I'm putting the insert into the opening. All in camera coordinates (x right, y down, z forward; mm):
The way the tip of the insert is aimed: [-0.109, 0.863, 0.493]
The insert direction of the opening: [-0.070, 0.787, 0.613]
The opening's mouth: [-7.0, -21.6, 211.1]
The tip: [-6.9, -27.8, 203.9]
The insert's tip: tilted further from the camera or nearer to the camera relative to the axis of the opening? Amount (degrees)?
nearer, 8°
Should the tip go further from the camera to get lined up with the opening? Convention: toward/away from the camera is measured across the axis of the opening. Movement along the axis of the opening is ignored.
yes
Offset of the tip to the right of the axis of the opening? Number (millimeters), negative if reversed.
-0.6
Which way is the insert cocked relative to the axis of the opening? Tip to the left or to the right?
left
